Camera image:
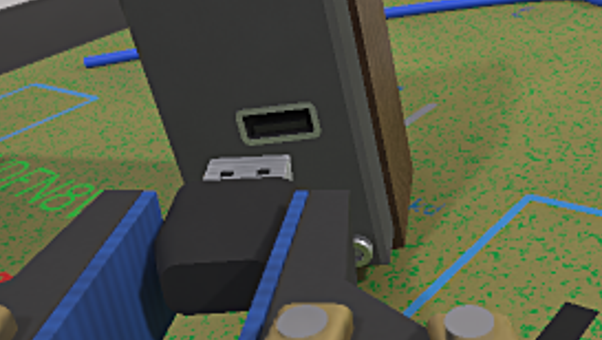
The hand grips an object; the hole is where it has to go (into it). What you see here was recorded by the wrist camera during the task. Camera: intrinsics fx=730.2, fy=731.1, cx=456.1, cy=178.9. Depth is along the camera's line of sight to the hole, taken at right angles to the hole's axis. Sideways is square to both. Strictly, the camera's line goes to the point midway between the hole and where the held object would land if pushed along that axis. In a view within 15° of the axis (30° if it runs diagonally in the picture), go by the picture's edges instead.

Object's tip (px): [252, 169]
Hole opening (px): [278, 124]
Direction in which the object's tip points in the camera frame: [-0.12, -0.47, 0.88]
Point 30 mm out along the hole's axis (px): [233, 212]
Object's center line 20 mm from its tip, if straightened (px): [215, 240]
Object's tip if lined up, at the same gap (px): [253, 173]
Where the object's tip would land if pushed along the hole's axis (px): [277, 120]
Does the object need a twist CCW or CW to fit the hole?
It needs a 7° twist CCW.
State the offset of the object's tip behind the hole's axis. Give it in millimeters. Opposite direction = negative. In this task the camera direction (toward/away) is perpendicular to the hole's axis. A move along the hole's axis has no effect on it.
-0.6
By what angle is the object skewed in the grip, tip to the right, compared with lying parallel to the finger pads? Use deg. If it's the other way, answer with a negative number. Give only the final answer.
-7
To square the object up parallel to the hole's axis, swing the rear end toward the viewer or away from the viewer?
Away
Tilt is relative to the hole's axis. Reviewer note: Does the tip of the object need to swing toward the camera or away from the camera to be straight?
The tip needs to swing 4° toward the camera.
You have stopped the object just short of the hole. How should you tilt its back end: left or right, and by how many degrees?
Left, 5°
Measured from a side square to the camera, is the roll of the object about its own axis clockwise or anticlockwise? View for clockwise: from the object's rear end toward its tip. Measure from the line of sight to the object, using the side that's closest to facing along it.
Anticlockwise
